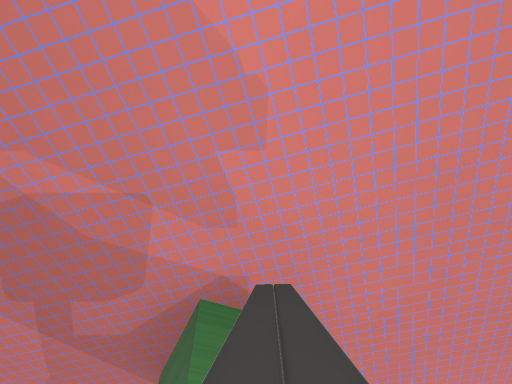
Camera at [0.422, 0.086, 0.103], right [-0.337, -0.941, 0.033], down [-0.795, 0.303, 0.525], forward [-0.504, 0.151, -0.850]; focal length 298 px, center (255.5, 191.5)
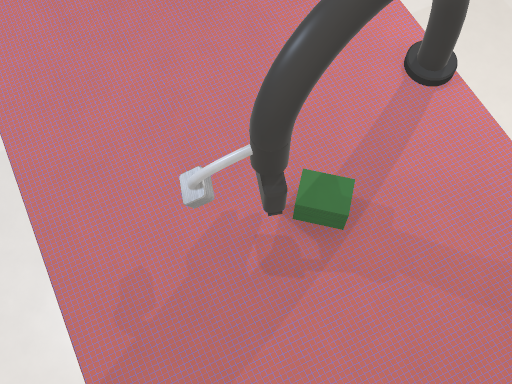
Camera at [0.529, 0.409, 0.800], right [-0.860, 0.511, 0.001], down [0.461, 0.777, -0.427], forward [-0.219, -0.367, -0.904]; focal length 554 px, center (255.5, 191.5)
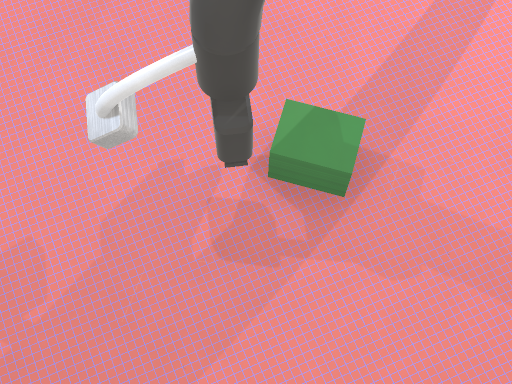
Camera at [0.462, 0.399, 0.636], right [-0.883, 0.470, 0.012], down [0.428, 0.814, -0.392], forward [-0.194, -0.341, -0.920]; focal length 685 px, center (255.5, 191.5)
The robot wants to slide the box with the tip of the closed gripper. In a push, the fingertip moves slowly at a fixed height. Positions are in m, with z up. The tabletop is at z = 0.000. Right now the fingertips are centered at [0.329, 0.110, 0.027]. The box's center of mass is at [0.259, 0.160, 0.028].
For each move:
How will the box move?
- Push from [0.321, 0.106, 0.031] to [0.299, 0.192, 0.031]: It slides, and turns counterclockwise by about 45° (seen from above).
